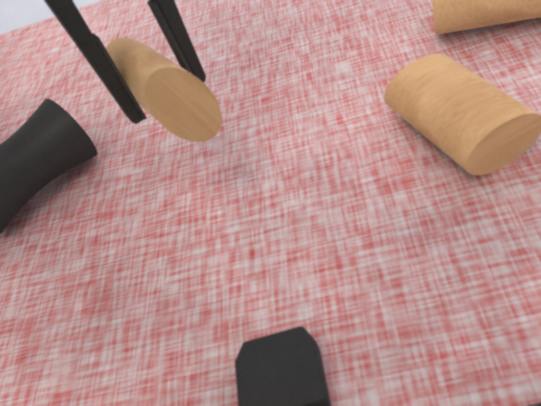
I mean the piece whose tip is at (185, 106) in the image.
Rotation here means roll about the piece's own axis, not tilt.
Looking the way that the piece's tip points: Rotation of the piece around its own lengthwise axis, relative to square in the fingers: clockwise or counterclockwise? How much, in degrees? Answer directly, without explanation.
18.1° clockwise
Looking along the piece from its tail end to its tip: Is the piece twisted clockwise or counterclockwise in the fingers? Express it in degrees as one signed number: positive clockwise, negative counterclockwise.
18.1
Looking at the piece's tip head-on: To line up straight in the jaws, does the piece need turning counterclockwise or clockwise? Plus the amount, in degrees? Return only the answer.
18.1° clockwise
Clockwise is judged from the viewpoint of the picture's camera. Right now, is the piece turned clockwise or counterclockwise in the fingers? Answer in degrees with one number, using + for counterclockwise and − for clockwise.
18.1
